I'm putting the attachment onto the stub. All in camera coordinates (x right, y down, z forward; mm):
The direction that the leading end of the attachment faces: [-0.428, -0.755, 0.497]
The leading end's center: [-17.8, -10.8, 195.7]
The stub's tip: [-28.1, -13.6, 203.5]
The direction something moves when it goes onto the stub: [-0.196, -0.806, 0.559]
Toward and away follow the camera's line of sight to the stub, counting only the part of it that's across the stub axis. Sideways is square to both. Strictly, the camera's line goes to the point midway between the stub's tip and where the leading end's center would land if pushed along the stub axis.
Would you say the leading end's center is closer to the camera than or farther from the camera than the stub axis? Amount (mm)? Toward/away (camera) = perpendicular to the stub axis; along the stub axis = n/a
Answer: 4.7 mm closer

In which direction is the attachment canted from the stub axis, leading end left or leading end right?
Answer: Left

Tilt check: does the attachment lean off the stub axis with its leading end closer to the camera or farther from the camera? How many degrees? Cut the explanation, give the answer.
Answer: 1.4 degrees closer

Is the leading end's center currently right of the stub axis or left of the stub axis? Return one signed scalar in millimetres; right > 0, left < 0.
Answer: 8.8
